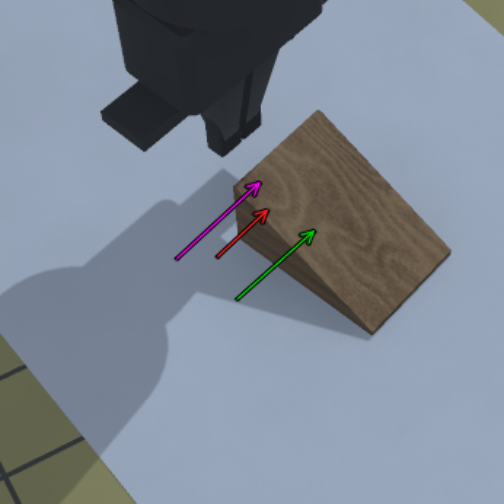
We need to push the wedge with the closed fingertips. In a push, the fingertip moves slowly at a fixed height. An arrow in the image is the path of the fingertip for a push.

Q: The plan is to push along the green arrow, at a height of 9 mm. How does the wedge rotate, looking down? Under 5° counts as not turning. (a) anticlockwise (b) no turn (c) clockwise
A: b
